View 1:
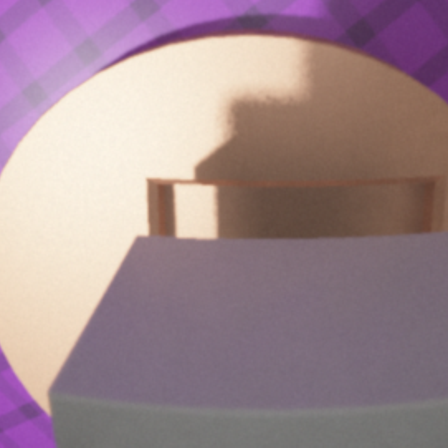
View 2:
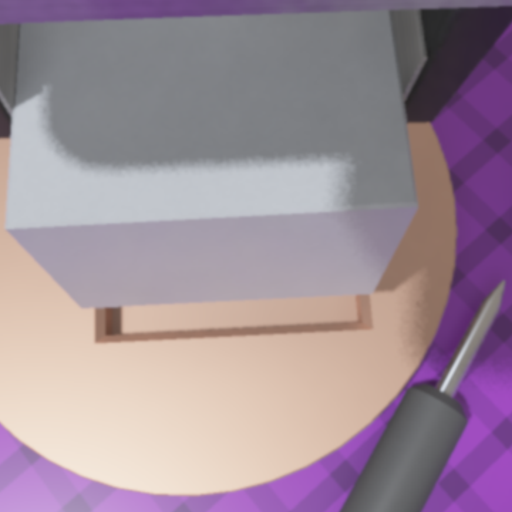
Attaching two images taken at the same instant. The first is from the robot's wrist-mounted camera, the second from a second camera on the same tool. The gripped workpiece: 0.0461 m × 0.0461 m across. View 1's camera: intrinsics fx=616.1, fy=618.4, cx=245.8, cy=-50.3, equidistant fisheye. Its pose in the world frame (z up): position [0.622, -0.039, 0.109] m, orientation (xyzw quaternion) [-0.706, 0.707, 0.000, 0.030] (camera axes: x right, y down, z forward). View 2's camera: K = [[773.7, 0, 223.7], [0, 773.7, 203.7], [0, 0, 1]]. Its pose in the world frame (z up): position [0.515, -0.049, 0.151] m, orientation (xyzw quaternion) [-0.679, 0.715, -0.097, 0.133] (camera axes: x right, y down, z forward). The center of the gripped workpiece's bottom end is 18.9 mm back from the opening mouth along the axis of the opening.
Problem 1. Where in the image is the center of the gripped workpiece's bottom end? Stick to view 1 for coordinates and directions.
(297, 371)

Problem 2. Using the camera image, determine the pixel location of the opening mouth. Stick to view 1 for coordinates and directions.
(294, 311)

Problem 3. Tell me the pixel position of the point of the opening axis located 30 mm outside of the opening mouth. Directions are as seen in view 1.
(300, 416)

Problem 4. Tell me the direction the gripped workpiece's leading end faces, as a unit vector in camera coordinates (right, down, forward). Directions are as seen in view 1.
[0.03, 0.08, 1.00]

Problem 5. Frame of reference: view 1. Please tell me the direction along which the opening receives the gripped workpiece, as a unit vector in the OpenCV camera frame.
[0.04, 0.04, 1.00]

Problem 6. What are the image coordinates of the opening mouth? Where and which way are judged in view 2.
(226, 204)

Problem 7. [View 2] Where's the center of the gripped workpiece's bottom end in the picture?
(220, 168)

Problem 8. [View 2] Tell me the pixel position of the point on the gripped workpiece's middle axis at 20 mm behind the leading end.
(213, 113)

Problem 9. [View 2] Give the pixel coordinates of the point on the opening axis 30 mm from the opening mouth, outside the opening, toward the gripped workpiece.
(216, 142)

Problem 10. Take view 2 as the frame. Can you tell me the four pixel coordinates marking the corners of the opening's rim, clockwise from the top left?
(105, 100), (339, 85), (363, 320), (103, 334)

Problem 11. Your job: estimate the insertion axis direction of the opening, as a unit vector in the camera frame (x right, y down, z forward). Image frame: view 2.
[0.06, 0.32, 0.95]

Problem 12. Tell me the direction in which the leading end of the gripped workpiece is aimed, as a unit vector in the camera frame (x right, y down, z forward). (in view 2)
[0.05, 0.36, 0.93]

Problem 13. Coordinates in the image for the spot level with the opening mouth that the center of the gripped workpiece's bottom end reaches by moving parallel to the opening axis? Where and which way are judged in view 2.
(226, 204)

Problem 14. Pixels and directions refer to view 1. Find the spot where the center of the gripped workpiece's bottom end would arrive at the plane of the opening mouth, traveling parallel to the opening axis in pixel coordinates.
(294, 311)

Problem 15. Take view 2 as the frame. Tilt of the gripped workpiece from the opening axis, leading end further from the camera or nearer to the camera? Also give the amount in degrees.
2° nearer

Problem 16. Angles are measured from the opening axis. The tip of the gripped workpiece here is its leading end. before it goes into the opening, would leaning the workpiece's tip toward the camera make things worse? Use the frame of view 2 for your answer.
yes

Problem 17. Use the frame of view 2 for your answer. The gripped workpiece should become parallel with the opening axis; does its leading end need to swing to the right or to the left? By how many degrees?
1° right

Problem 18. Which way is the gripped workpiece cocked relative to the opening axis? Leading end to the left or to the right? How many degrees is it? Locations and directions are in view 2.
1° left

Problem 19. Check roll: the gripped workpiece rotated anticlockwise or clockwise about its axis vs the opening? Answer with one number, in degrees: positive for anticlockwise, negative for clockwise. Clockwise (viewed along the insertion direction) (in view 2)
0
